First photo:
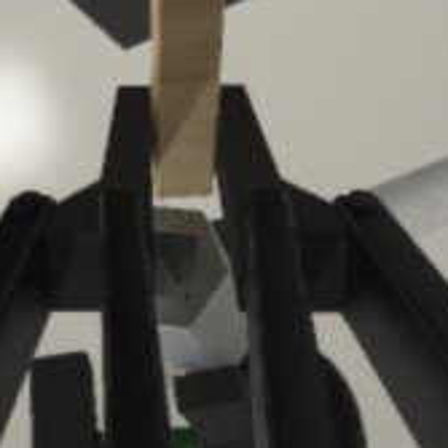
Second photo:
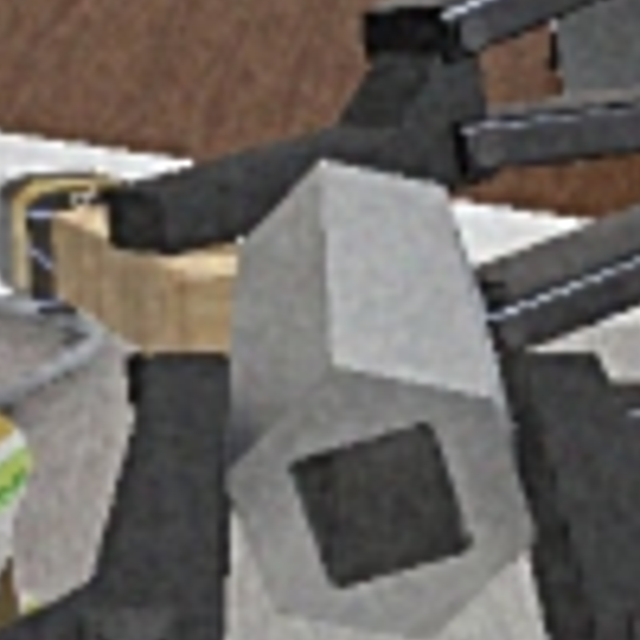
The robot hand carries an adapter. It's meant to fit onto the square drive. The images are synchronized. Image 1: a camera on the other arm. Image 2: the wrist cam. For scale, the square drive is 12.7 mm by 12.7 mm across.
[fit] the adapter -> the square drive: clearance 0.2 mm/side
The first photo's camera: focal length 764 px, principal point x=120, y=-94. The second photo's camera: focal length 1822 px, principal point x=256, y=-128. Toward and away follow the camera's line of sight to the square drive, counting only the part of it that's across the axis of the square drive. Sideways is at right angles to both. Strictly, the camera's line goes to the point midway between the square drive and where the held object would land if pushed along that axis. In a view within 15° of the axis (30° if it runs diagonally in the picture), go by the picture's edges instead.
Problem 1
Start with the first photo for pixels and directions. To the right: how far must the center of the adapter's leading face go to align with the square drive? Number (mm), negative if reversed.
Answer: 2.9

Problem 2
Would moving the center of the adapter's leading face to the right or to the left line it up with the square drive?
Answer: Right

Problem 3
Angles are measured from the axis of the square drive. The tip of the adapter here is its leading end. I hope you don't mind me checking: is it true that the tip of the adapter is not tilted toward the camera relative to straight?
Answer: No

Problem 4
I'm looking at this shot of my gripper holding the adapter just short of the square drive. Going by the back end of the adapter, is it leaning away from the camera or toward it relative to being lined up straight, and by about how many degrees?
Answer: Away from the camera, 22°

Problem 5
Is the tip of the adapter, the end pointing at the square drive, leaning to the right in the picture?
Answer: No

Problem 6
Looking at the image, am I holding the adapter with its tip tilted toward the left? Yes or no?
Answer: Yes

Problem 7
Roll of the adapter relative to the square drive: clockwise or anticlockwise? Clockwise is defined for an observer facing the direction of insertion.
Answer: Anticlockwise

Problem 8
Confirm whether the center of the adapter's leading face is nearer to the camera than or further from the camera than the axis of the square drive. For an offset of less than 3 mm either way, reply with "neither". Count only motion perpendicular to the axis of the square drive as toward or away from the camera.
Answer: Nearer

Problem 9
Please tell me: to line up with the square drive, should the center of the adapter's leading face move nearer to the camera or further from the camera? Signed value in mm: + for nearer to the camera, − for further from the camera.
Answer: -13.5
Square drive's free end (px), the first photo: x=180, y=181
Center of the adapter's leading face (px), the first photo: x=164, y=263
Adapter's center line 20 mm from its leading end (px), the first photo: x=184, y=290
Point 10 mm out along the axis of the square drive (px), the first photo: x=179, y=212
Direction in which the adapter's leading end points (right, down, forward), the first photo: [-0.27, -0.65, -0.71]
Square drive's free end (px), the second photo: x=224, y=314
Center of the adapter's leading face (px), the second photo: x=359, y=271
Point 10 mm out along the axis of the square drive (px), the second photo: x=250, y=327
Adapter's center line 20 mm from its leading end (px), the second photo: x=367, y=356
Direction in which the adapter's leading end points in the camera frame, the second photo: [0.02, -0.21, 0.98]
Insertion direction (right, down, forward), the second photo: [-0.31, 0.09, 0.95]
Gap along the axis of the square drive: 10.3 mm
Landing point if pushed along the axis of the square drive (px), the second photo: x=327, y=260
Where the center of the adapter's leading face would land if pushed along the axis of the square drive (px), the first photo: x=165, y=229
